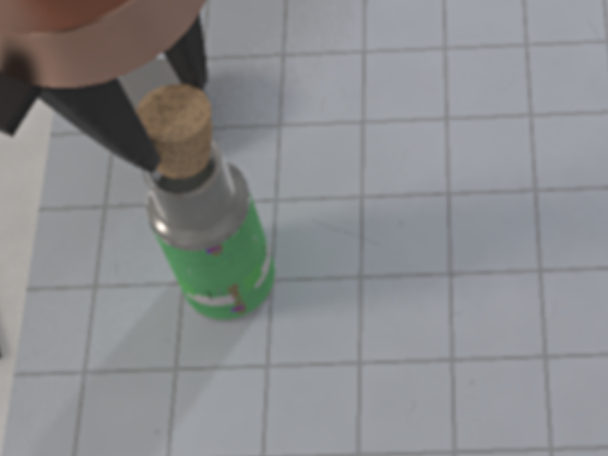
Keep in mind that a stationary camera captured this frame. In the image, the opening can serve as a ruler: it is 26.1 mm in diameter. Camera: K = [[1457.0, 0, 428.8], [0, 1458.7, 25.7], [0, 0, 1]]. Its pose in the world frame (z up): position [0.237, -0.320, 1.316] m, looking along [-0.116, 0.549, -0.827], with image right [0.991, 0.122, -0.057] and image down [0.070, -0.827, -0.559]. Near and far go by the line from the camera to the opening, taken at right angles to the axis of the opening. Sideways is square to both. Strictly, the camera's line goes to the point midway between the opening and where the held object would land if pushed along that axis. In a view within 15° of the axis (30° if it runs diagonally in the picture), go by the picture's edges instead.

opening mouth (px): (182, 163)
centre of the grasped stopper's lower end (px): (181, 155)
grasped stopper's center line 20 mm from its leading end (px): (174, 120)
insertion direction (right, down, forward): [0.06, 0.56, 0.83]
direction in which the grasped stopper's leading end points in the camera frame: [0.00, 0.69, 0.73]
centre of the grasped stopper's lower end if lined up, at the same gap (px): (174, 143)
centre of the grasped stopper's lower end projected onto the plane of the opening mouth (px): (189, 174)
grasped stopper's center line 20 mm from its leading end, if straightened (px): (170, 128)
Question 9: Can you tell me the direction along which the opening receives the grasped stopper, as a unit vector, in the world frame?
[0.00, 0.00, -1.00]
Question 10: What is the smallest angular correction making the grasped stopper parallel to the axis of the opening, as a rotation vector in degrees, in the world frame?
[10, -2, 0]
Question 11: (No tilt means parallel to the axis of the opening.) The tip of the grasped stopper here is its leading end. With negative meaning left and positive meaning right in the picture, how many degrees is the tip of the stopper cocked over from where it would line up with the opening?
-7°
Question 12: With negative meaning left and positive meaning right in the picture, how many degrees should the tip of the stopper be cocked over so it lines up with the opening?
7°
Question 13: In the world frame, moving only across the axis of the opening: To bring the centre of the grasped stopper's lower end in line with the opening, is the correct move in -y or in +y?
+y
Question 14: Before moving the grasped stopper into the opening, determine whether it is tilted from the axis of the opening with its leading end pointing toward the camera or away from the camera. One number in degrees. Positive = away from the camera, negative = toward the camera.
-7
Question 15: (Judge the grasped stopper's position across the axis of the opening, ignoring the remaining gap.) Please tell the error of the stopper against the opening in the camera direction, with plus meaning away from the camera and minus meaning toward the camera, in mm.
-5.9 mm
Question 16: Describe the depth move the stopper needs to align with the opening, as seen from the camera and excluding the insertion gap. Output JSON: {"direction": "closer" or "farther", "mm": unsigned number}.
{"direction": "farther", "mm": 5.9}
